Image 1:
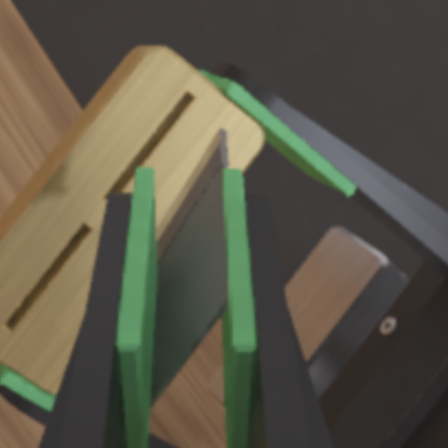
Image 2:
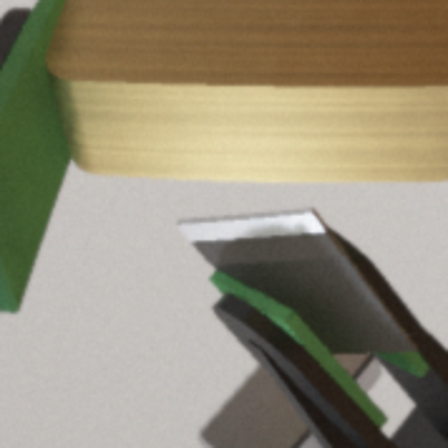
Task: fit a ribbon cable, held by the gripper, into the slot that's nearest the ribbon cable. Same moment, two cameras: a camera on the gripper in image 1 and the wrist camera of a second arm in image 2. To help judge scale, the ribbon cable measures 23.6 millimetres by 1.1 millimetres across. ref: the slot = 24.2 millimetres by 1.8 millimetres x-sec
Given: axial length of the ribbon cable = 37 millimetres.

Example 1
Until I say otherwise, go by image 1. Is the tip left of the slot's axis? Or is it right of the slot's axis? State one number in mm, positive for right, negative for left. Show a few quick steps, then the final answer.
Tip at [185, 189], slot at [149, 147]
Gap along the axis ≈ 24.1 mm
Pushed straight in, it lands at [157, 165]
Its miss has a component of 7.6 px right
Scale that way ≈ 5.5 px/mm
Offset = 7.6 / 5.5 = 1.4 mm
Answer: 1.4
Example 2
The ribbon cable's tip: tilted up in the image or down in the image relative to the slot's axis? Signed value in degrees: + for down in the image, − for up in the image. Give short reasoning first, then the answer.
Tip at [185, 189]
30 mm back along its center line: [183, 321]
If it were straight, that would be at [240, 234]
The difference has a component of 90.2 px down in the image
At about 7.98 px/mm, that's 90.2 / 7.98 = 11.3 mm
Its rear end leans asin(11.3 / 30) = 22° that way, so its tip points up in the image
Answer: -22
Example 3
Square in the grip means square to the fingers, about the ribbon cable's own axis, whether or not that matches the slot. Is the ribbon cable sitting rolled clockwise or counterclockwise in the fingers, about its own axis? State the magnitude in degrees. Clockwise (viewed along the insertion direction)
Clockwise, 28 deg
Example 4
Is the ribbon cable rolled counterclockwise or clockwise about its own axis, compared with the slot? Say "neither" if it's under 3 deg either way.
Counterclockwise
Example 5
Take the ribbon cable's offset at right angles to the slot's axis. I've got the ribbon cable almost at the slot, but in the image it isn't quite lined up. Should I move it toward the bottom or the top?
top
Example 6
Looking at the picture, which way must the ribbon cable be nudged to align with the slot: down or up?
Up
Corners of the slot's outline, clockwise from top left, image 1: [187, 91], [194, 97], [111, 203], [104, 197]
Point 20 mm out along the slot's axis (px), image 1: [171, 164]
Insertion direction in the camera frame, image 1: [-0.22, -0.05, 0.97]
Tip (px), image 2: [241, 217]
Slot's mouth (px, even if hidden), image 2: [216, 81]
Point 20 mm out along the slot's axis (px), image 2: [229, 182]
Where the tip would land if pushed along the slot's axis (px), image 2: [227, 99]
